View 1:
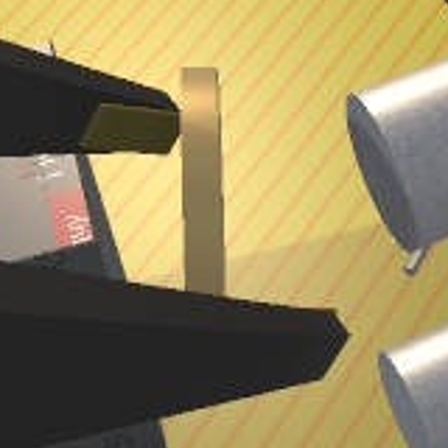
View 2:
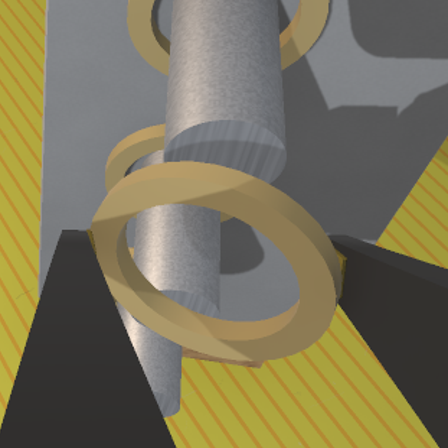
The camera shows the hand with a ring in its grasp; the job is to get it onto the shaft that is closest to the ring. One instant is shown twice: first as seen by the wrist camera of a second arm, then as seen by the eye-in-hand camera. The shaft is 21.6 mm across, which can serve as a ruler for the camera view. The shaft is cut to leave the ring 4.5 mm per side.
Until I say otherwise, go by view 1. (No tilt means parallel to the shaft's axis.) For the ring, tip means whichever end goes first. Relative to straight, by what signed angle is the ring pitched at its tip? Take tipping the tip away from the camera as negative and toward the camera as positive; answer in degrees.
+6°

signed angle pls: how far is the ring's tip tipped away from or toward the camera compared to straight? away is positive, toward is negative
-6°

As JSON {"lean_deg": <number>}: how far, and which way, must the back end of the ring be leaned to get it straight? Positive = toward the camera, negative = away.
{"lean_deg": 6}

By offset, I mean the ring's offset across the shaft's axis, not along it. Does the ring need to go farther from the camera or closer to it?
Closer to the camera, by 2 mm.

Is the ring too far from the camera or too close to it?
Too far from the camera, by 2 mm.

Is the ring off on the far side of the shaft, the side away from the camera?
Yes

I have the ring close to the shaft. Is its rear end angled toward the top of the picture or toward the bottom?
Top
